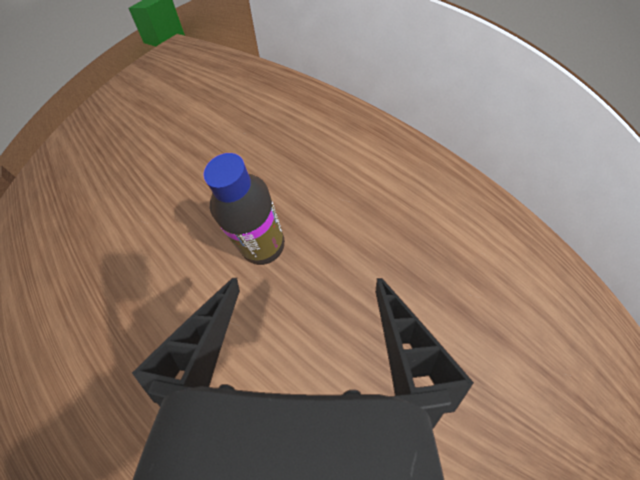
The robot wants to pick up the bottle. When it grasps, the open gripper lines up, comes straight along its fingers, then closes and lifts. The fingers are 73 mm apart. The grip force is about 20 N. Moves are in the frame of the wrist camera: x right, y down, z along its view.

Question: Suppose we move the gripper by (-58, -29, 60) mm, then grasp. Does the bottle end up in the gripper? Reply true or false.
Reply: false

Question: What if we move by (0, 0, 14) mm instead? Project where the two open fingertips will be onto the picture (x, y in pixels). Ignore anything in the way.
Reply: (245, 280) and (371, 281)

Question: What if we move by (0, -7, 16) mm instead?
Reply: (246, 268) and (370, 268)
